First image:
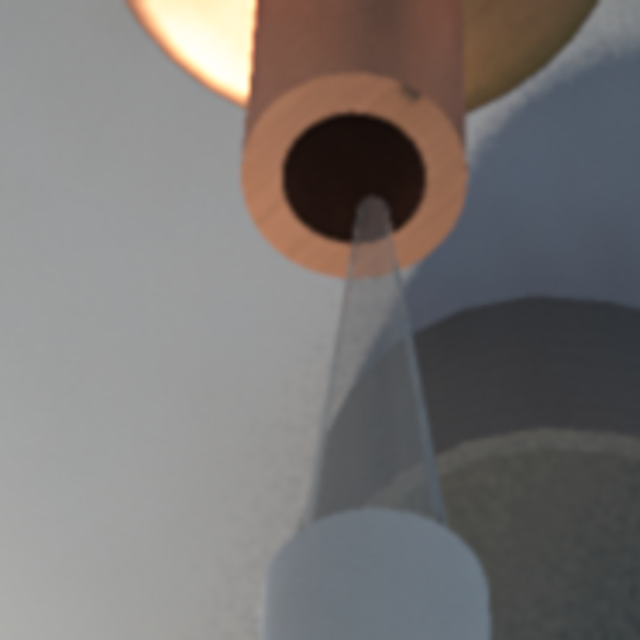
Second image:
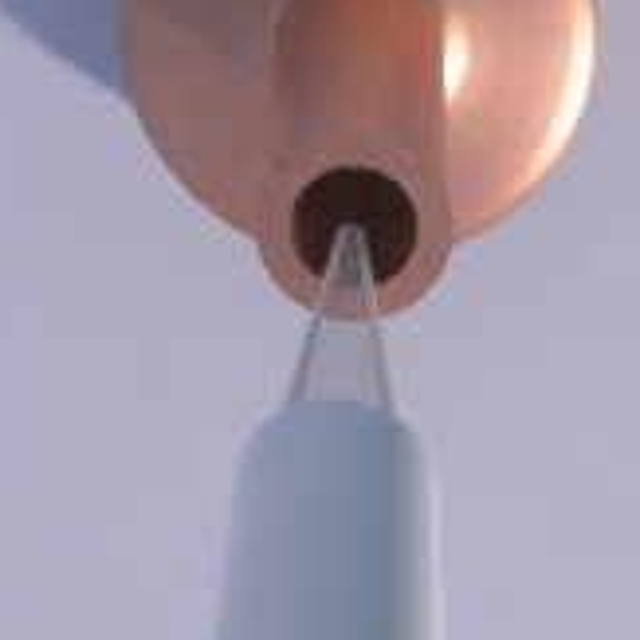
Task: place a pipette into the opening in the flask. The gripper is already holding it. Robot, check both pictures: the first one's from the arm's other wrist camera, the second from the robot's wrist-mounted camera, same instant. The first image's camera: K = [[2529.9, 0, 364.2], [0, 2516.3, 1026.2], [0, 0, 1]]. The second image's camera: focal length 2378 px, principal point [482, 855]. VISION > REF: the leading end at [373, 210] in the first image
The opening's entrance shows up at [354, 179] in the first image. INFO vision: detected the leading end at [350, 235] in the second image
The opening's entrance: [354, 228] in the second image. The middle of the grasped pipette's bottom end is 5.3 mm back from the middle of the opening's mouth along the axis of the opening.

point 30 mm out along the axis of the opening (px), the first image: [348, 405]
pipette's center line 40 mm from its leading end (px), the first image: [374, 528]
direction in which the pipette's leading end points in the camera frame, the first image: [0.00, -0.74, 0.67]
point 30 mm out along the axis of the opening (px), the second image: [350, 378]
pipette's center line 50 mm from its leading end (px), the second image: [334, 509]
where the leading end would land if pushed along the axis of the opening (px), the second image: [351, 211]
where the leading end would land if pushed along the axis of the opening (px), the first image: [373, 173]

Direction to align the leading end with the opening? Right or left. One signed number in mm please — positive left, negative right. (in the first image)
2

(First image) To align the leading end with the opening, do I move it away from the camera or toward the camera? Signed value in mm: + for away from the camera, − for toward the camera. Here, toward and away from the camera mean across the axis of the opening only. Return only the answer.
1

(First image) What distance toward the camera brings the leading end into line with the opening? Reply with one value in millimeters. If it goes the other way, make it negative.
-1

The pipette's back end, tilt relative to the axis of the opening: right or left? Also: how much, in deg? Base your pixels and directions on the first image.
right, 1°
